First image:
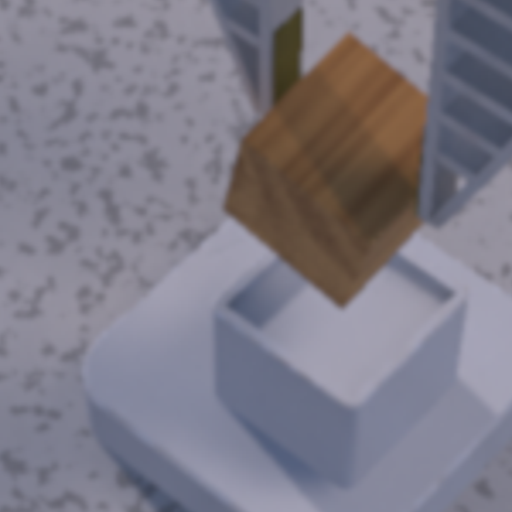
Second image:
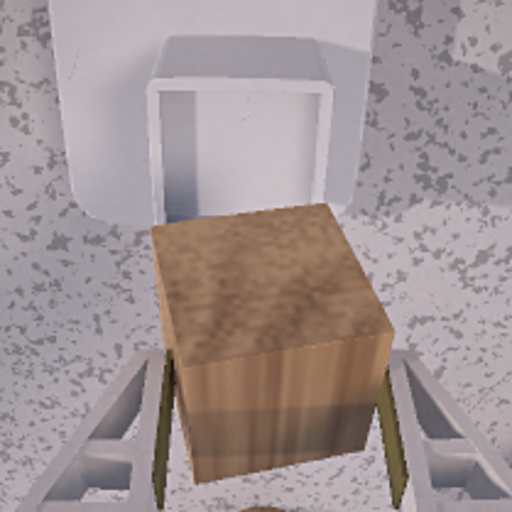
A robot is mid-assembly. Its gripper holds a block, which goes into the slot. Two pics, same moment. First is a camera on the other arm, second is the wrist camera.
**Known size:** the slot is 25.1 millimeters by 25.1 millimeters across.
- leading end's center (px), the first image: [332, 207]
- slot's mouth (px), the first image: [341, 298]
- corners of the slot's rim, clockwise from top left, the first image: [224, 305], [330, 206], [456, 292], [352, 396]
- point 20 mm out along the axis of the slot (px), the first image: [346, 219]
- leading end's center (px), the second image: [239, 279]
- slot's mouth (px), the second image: [239, 161]
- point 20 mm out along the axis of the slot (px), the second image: [238, 227]
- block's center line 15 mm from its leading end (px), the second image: [268, 362]
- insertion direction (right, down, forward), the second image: [0.00, -0.73, 0.68]
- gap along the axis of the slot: 26.9 mm
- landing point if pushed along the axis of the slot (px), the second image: [241, 182]
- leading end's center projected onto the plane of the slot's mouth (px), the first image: [326, 316]

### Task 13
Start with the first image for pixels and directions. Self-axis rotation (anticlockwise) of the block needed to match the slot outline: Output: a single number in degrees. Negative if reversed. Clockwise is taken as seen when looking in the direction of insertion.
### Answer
-1

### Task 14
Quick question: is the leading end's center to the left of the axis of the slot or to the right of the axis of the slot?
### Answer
left

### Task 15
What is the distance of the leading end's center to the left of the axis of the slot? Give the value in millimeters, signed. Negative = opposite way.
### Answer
+2.1

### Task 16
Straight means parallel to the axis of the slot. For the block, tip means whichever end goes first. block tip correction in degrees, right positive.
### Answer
8

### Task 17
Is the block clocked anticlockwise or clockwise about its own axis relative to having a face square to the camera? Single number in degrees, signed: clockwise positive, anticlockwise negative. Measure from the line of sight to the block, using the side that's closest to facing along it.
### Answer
+21

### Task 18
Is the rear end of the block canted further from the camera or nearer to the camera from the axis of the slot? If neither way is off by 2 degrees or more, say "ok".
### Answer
nearer

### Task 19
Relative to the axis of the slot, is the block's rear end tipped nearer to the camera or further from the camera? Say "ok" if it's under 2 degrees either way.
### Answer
nearer

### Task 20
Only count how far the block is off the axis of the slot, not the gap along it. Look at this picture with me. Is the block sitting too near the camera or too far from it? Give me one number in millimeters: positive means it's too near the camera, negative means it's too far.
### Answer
+3.4 mm

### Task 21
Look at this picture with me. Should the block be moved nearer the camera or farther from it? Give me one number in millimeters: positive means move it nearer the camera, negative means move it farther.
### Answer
-3.4 mm
